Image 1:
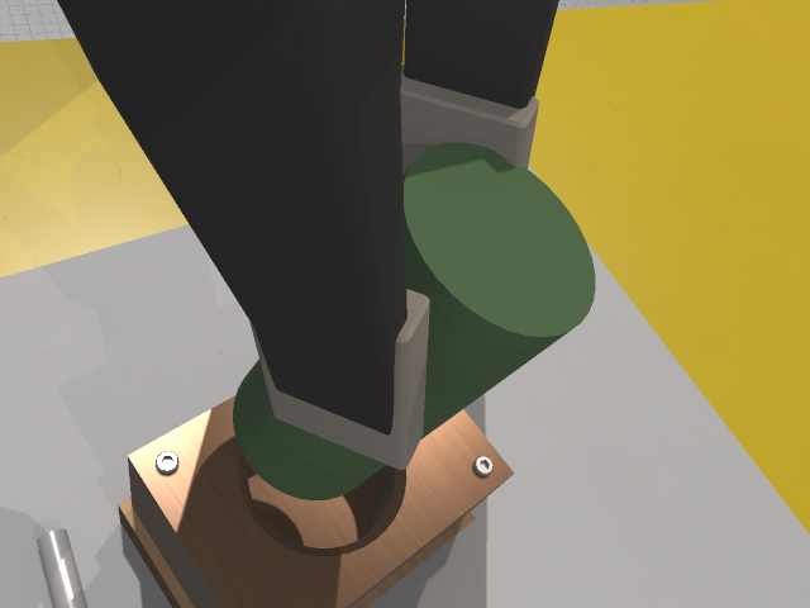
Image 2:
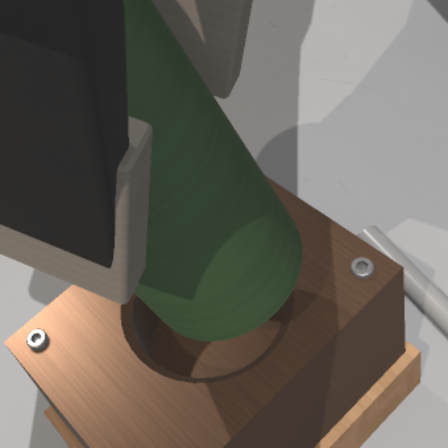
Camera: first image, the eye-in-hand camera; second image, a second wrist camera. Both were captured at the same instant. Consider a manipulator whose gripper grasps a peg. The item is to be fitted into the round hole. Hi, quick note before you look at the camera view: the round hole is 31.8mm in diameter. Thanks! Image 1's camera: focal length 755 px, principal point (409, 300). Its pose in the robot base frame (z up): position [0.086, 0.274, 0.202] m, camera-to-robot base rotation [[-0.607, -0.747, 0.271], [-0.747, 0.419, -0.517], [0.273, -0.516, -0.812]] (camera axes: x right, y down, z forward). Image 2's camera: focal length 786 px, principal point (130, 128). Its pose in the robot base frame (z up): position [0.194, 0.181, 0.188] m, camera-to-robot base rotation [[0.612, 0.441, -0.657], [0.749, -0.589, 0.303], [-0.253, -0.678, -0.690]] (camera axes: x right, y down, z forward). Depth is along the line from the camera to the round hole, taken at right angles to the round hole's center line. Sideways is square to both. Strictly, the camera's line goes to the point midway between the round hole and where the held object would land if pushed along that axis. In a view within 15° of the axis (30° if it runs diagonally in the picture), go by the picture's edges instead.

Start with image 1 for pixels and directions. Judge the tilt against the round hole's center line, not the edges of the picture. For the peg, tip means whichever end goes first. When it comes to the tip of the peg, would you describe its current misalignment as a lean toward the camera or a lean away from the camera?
Toward
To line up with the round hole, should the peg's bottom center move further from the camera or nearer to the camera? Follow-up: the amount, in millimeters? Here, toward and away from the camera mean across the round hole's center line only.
0.6 mm nearer
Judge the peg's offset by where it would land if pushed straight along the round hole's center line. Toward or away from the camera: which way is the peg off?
Away from the camera
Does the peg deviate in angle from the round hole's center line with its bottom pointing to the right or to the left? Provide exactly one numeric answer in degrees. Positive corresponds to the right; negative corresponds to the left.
-12
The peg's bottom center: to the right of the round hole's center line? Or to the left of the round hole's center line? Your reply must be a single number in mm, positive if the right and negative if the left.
-7.0
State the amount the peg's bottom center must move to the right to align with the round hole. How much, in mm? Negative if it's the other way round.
+7.0
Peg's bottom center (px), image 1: (309, 422)
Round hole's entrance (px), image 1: (325, 469)
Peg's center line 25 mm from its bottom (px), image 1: (367, 367)
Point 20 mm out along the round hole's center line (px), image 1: (344, 434)
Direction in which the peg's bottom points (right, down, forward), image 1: [-0.49, 0.50, 0.72]
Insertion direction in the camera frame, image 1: [-0.27, 0.52, 0.81]
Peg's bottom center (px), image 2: (222, 263)
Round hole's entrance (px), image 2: (204, 300)
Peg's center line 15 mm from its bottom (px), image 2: (188, 221)
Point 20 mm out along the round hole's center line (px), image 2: (184, 243)
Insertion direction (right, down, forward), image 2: [0.25, 0.68, 0.69]
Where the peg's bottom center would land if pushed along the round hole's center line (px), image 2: (236, 309)
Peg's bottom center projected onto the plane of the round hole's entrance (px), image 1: (296, 452)
